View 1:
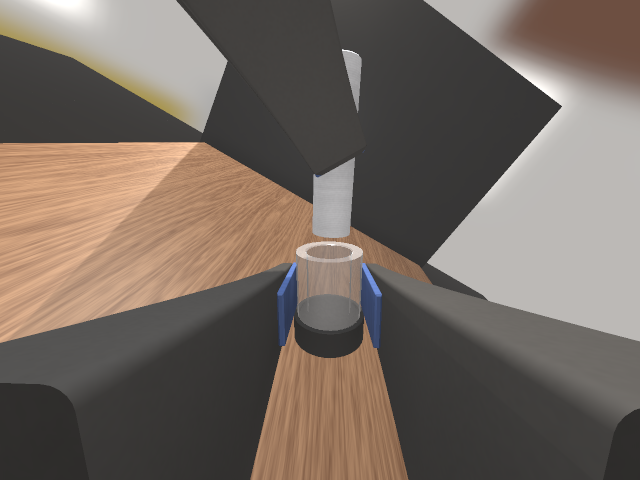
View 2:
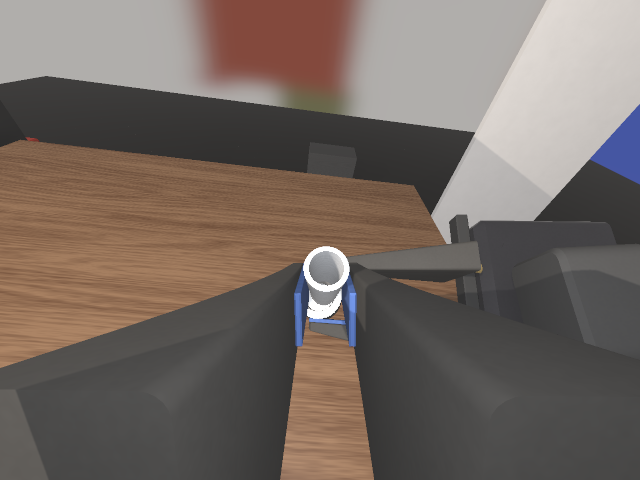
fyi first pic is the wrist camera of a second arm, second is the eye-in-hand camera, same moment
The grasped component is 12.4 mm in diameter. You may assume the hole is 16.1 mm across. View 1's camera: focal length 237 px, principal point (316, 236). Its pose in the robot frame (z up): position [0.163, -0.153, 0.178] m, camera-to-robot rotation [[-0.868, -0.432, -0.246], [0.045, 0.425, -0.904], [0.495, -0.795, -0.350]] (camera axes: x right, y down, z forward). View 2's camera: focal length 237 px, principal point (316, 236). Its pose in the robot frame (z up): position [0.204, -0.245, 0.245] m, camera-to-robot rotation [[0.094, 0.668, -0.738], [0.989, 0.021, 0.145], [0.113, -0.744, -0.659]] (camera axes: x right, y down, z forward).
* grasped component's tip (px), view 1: (330, 232)
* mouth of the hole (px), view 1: (329, 250)
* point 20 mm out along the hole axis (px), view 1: (329, 193)
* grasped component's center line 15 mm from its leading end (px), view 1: (333, 186)
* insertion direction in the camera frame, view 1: [0.01, 0.97, 0.25]
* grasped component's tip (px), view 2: (323, 291)
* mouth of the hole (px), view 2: (318, 293)
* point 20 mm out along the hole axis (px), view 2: (316, 289)
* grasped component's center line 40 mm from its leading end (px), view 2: (325, 274)
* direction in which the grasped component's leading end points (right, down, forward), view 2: [0.01, 0.35, 0.94]
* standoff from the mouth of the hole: 7.3 mm
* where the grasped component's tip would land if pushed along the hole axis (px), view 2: (323, 292)
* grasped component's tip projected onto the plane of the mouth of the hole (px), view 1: (330, 253)
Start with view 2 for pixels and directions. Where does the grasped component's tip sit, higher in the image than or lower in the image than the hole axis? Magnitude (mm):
higher, 0.3 mm
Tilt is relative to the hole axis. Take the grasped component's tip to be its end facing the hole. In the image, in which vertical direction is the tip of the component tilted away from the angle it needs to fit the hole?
Down
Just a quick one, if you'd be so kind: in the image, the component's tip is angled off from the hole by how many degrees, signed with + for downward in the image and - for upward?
+2°
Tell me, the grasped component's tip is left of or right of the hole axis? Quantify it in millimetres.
right, 2.9 mm
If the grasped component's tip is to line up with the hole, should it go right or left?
left
